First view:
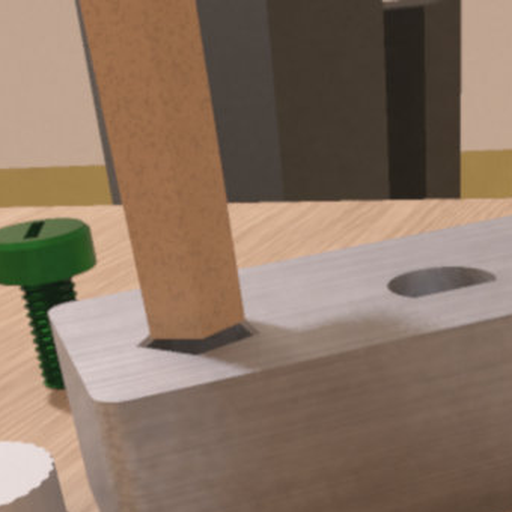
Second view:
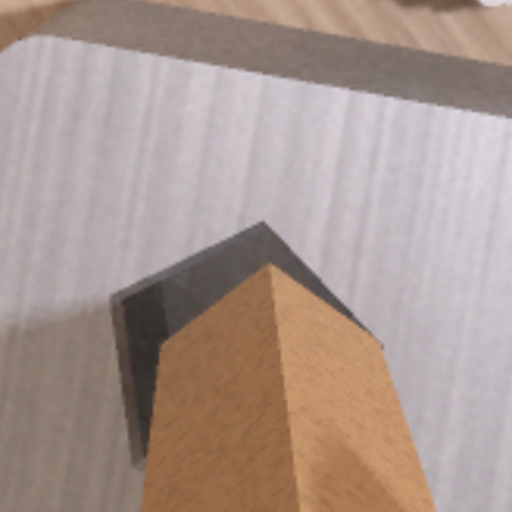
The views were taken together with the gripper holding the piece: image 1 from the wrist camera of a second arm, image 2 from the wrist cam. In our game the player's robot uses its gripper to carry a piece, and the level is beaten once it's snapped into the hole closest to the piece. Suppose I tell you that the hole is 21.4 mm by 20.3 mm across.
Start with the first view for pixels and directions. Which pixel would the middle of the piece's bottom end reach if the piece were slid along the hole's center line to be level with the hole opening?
[196, 328]
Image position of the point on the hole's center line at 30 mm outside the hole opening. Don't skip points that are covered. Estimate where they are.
[173, 162]
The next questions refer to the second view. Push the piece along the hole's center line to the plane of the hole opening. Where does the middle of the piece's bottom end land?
[271, 376]
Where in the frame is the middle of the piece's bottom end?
[270, 379]
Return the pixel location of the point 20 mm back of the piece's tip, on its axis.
[278, 458]
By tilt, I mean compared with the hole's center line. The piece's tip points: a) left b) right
a
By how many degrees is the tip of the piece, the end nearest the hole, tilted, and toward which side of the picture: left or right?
2.8° to the left
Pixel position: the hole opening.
[238, 366]
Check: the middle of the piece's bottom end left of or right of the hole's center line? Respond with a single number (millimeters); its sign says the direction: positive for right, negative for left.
3
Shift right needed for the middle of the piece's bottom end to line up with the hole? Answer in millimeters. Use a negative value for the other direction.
-3
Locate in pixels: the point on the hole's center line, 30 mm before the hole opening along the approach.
[220, 499]
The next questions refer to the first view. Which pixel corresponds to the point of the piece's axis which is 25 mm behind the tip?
[170, 186]
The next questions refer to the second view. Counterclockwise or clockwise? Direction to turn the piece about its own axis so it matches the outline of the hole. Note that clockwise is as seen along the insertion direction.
clockwise
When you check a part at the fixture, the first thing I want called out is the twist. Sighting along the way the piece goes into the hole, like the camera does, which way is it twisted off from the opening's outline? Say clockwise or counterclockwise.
counterclockwise
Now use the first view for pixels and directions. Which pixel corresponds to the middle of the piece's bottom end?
[196, 325]
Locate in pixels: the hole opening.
[199, 333]
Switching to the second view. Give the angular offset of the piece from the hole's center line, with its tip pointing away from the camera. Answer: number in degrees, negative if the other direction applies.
1.2
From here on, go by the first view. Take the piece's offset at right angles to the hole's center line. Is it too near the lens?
No
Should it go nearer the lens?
Yes
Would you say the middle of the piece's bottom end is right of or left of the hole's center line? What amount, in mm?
0 mm
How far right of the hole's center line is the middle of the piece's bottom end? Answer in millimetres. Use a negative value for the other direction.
0
